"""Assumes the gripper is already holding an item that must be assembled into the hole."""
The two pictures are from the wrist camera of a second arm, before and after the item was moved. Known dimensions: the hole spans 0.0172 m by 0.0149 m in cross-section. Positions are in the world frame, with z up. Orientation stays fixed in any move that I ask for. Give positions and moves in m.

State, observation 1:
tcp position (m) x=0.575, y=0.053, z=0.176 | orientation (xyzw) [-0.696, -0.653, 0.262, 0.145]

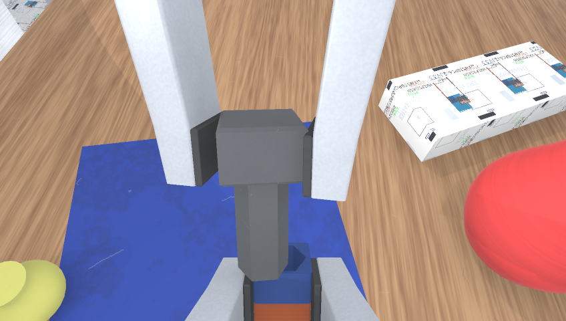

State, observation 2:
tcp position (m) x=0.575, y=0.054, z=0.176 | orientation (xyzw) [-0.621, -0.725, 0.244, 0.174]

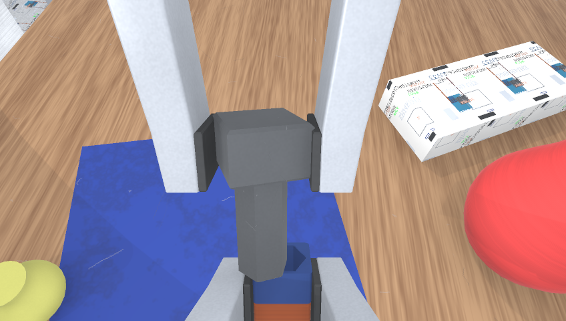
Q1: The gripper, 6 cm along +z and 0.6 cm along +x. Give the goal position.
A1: x=0.581, y=0.054, z=0.236
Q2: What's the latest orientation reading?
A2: [-0.621, -0.725, 0.244, 0.174]
